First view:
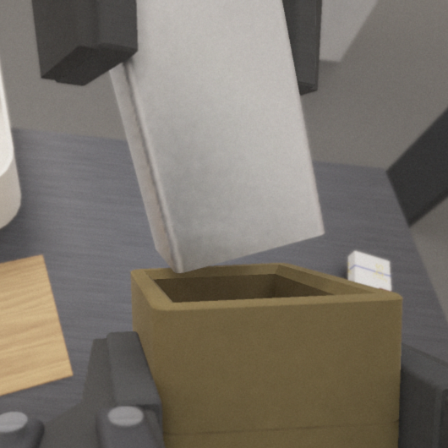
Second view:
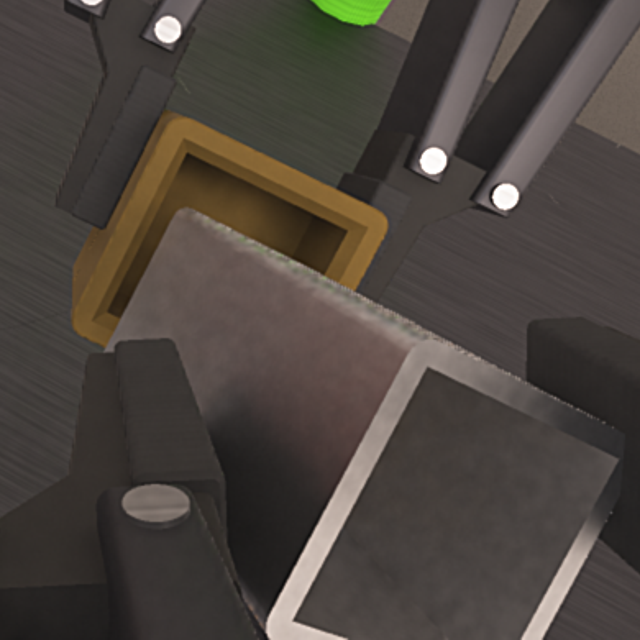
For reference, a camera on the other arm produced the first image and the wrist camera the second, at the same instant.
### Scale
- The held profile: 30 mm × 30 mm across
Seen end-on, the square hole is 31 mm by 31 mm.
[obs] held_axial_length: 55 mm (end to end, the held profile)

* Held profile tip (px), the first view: (227, 241)
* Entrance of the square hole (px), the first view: (236, 279)
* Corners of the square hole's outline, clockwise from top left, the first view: (152, 271), (274, 265), (357, 291), (180, 299)
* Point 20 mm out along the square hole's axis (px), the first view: (235, 184)
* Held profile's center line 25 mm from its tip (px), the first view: (202, 132)
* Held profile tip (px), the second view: (214, 324)
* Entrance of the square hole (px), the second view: (228, 274)
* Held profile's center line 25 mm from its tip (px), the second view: (293, 392)
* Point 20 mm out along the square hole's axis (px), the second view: (256, 310)
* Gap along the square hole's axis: 8 mm
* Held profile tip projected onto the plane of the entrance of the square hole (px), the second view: (206, 310)
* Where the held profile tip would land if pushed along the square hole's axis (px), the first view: (227, 273)
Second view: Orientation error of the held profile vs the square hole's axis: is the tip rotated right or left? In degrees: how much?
14° left
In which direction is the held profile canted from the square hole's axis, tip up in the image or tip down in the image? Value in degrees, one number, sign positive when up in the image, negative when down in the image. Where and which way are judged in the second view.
2
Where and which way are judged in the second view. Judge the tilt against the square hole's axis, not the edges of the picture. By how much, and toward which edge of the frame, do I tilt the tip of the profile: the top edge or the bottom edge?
2° toward the bottom edge
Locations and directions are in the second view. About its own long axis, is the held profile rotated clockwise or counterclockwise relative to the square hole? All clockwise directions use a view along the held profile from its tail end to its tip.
Clockwise
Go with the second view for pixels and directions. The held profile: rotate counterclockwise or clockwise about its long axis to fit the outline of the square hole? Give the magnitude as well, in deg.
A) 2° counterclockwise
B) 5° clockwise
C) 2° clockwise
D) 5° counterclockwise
A
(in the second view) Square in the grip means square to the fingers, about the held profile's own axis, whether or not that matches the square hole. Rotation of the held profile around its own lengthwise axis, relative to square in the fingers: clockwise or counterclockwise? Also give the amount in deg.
31° clockwise
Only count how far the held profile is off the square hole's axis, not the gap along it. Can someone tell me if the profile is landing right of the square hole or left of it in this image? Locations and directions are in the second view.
It's landing left of it.
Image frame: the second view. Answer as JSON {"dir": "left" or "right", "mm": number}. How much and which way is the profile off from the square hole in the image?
{"dir": "left", "mm": 4}
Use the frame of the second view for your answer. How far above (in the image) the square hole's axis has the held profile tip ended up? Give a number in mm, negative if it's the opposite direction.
-6
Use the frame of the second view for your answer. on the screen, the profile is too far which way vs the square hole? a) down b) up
a
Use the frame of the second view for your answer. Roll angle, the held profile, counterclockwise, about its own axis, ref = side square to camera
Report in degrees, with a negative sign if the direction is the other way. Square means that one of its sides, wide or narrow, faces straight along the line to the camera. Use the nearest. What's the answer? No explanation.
14
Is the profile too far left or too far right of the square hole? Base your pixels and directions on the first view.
left
